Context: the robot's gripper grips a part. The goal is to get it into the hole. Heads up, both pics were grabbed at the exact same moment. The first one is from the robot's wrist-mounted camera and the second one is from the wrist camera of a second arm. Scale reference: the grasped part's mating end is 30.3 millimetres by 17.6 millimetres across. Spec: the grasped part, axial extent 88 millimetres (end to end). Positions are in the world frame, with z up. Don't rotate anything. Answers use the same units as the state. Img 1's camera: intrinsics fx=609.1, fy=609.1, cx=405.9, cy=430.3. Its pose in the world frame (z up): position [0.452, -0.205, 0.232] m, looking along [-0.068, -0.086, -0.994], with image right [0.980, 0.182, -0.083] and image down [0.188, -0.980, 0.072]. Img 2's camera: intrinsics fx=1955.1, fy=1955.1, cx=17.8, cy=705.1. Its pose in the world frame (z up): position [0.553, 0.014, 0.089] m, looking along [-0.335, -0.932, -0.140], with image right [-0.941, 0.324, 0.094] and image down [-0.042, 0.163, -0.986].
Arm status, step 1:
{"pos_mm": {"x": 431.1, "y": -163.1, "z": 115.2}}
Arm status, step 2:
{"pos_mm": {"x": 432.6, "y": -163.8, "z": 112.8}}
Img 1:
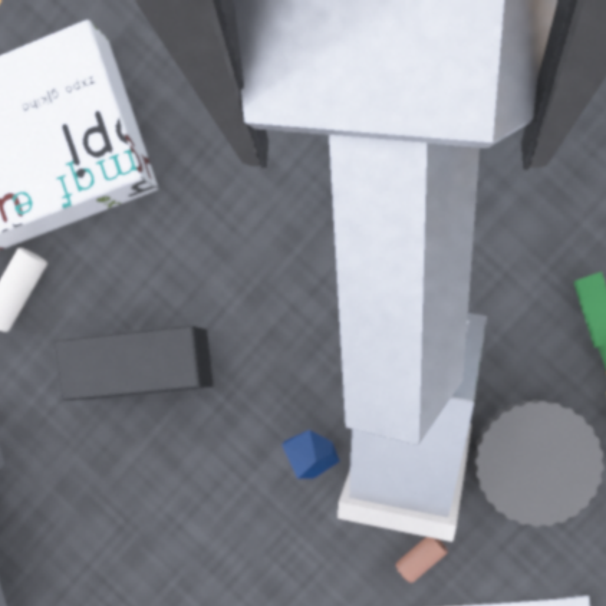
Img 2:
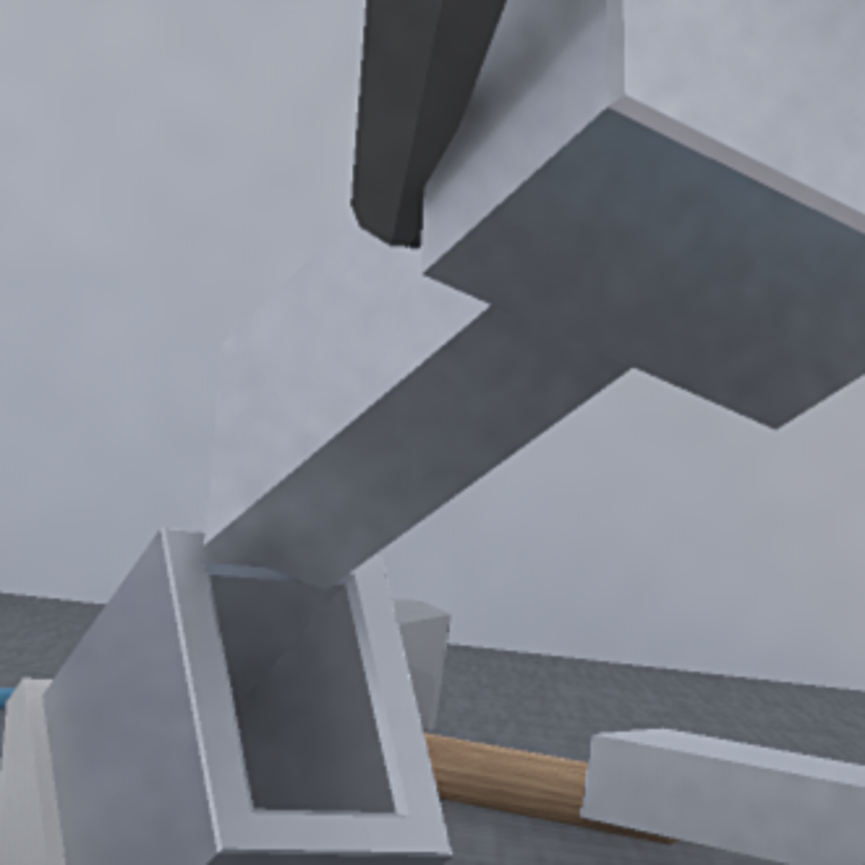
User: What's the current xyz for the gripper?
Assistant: {"x": 432.6, "y": -163.8, "z": 112.8}
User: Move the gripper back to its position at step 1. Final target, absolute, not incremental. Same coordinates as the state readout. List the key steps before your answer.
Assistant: Now at {"x": 432.6, "y": -163.8, "z": 112.8}
Move by {"x": -1.5, "y": 0.7, "z": 2.4}
x: 432.6 - 1.5 = 431.1
y: -163.8 + 0.7 = -163.1
z: 112.8 + 2.4 = 115.2
Final answer: {"x": 431.1, "y": -163.1, "z": 115.2}
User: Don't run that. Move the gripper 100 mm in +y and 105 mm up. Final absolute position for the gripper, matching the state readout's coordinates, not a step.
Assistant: {"x": 432.6, "y": -63.8, "z": 217.8}
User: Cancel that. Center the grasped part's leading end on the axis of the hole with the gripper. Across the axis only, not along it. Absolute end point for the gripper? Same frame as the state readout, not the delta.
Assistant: {"x": 432.9, "y": -145.7, "z": 88.4}
